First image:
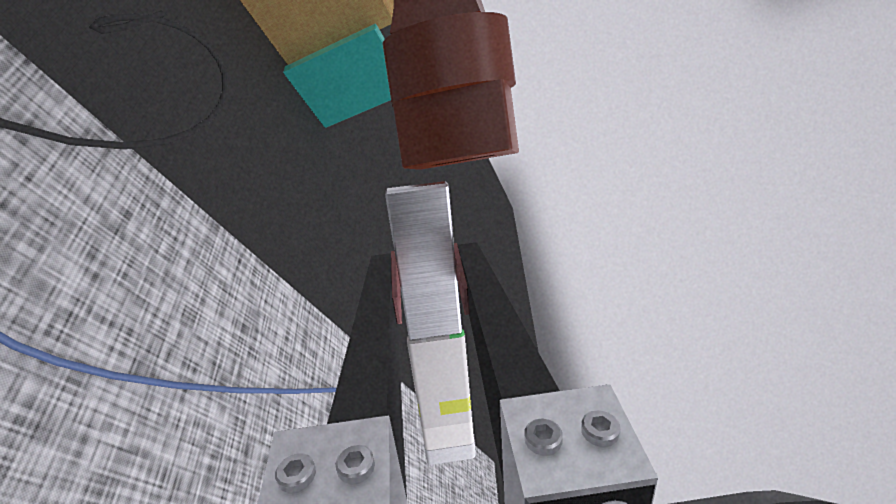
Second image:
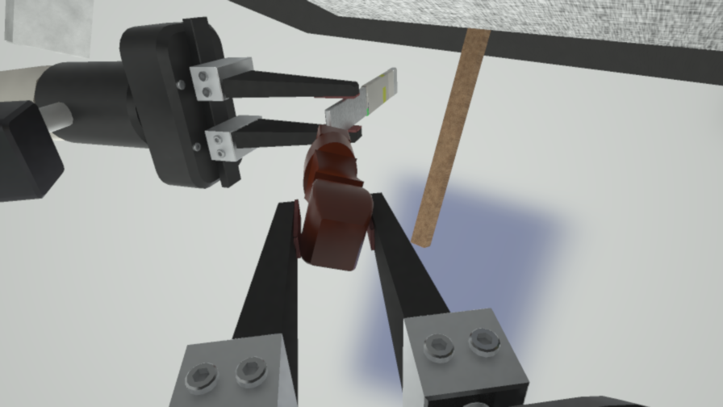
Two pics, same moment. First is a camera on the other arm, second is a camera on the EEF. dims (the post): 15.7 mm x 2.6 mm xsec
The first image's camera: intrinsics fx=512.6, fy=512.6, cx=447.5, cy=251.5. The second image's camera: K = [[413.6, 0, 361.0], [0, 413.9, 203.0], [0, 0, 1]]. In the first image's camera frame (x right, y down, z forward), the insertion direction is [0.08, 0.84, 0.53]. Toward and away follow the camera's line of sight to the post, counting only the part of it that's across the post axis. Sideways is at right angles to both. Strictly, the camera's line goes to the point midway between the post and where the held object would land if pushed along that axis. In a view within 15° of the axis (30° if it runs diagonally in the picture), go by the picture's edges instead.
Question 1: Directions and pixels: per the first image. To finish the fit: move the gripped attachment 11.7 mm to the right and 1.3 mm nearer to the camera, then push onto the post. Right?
Not yet. That move goes the wrong way. Swing the gripped attachment's back end 3 degrees to the right and 27 degrees nearer to the camera, pivoting on its leading end. Turn it 18 degrees anticlockwise, as seen from its back end. Shift the gripped attachment 11.7 mm to the left and 1.3 mm nearer to the camera. Then slide it straight on.

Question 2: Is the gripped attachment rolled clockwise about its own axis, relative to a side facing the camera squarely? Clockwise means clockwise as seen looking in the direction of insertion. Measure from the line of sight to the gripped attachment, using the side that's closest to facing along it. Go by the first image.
yes

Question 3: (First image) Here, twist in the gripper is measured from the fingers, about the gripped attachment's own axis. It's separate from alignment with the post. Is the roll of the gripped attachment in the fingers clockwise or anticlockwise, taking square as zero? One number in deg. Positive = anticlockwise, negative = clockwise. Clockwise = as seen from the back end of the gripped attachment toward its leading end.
-18

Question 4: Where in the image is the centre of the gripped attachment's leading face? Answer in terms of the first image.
[461, 160]

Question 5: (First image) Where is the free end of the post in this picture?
[416, 185]

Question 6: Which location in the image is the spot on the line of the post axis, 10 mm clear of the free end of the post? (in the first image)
[411, 147]

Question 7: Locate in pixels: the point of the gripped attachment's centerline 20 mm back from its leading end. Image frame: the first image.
[450, 76]

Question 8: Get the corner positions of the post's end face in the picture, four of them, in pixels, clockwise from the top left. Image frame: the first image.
[387, 188], [445, 181], [445, 183], [387, 190]

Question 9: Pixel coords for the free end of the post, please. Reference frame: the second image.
[328, 126]

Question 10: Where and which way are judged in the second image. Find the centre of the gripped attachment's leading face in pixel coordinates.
[327, 154]

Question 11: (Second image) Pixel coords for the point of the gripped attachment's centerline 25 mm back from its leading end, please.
[329, 173]

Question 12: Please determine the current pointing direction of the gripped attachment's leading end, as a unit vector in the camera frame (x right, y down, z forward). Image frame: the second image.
[-0.11, -0.43, 0.90]

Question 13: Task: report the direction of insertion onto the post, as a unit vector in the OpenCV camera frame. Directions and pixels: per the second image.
[0.35, -0.44, 0.82]

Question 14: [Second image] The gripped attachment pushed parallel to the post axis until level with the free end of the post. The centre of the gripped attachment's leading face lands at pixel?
[331, 150]

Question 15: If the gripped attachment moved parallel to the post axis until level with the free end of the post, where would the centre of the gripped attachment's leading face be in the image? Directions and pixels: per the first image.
[463, 179]

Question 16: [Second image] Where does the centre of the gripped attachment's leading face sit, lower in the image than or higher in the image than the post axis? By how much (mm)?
lower, 9.9 mm

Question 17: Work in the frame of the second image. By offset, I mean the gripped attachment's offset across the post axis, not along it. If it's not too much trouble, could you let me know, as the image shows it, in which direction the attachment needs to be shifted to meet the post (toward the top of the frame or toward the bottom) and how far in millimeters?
Toward the top of the frame, 9.9 mm
